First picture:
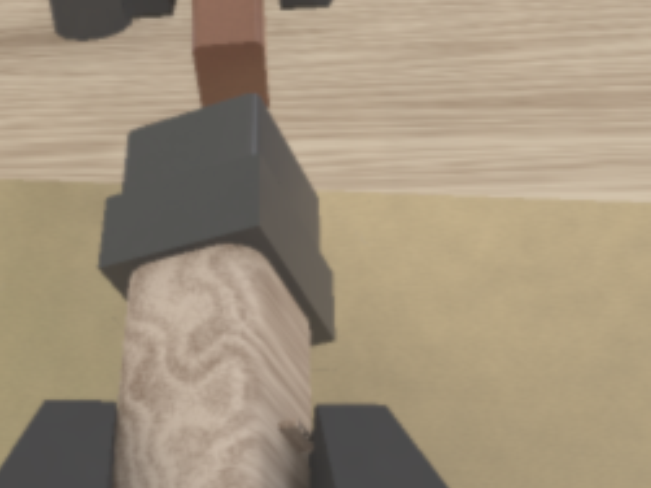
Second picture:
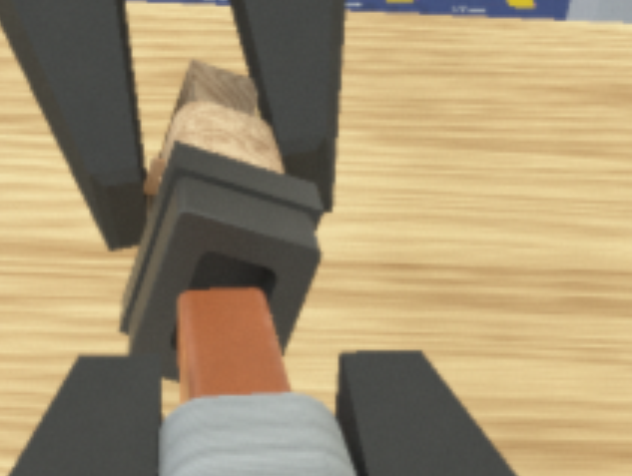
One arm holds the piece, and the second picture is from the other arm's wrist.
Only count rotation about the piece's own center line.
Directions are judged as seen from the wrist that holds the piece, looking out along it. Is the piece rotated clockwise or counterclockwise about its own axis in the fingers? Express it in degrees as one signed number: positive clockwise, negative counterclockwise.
-28
